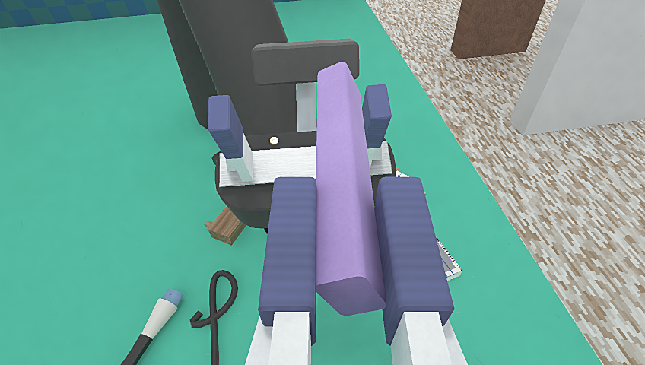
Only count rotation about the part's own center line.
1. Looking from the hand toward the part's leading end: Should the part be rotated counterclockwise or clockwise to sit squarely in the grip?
Clockwise
